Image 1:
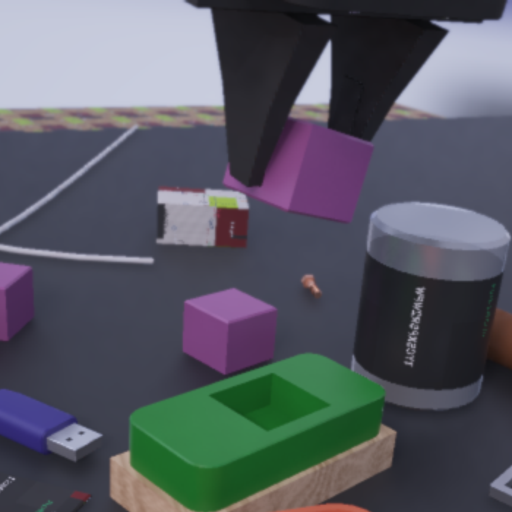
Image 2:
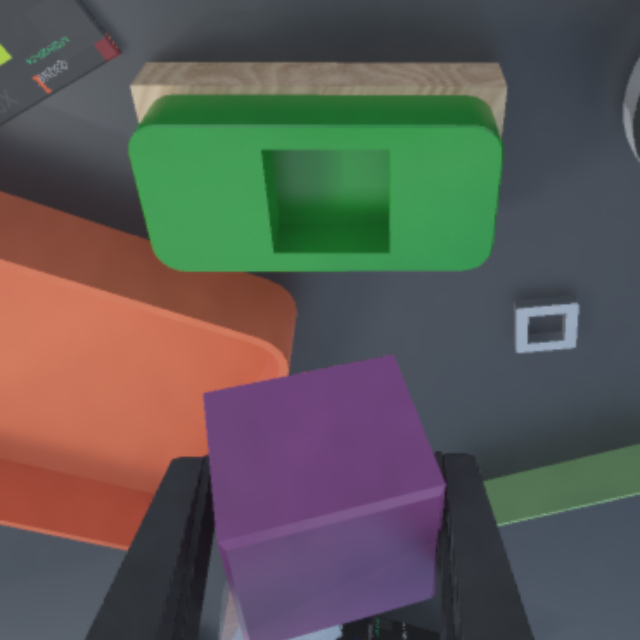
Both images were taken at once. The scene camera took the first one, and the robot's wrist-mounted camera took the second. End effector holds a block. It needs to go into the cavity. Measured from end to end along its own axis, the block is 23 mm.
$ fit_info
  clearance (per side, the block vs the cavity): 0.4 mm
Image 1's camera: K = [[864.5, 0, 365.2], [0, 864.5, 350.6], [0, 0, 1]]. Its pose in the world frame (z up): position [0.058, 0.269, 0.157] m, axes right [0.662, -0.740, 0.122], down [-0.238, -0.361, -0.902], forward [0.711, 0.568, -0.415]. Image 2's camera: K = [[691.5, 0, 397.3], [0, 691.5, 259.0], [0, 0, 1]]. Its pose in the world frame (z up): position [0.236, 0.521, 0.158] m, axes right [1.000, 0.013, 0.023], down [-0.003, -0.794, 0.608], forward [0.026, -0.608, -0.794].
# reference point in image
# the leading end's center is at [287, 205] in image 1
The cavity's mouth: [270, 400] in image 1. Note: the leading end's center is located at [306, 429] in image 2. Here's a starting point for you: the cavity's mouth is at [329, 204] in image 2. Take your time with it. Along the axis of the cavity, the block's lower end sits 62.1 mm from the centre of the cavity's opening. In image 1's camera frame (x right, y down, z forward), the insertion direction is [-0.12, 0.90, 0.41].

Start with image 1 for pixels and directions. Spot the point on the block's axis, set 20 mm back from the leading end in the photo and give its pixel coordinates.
[307, 135]
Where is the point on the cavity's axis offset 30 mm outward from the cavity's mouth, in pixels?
[277, 311]
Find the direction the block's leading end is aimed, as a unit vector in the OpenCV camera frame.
[-0.30, 0.93, 0.22]
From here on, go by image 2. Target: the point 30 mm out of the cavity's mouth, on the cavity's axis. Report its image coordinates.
[320, 292]
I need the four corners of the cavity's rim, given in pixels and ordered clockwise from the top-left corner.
[261, 149], [390, 149], [390, 253], [273, 253]
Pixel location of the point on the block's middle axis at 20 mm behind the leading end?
[335, 551]
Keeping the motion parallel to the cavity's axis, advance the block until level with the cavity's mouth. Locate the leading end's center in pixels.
[329, 203]
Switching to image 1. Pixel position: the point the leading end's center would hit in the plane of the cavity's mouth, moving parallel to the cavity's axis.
[270, 399]
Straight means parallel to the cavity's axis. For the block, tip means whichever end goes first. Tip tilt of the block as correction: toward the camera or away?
As correction, the tip should be tilted 10° away from the camera.
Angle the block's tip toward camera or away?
away
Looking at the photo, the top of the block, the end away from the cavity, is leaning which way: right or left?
right
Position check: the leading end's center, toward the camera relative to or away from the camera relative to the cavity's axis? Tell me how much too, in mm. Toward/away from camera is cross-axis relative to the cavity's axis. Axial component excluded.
away, 0.2 mm
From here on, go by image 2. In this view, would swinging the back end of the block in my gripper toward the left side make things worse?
No
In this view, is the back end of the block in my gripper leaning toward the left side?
No
